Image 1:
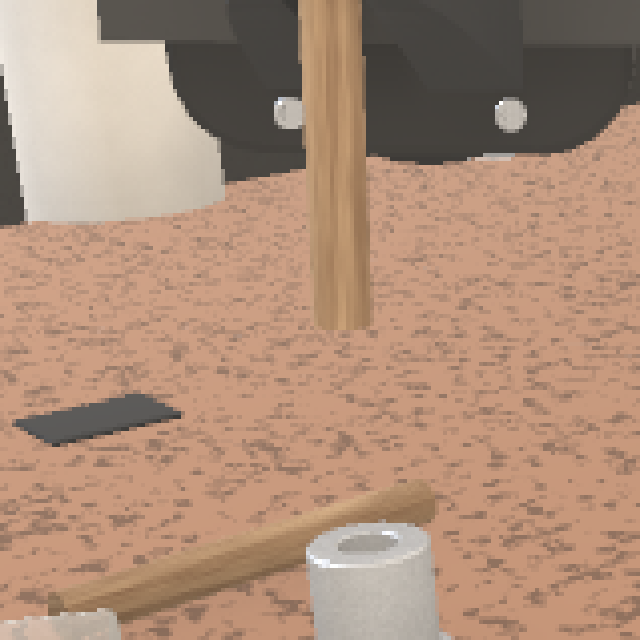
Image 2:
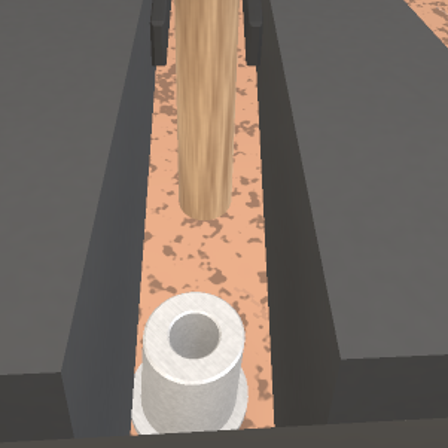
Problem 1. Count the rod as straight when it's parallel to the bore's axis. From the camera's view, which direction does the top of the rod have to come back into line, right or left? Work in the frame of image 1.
Left

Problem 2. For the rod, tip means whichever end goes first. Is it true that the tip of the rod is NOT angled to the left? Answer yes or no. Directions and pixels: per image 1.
no

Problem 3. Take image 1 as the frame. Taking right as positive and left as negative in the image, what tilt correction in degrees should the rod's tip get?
4°

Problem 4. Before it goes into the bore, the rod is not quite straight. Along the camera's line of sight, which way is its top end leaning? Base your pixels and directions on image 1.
Away from the camera

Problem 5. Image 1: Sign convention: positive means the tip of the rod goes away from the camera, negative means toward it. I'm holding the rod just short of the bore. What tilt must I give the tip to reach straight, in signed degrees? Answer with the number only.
4

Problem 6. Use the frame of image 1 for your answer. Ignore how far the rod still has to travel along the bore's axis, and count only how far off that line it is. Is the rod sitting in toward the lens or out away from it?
in
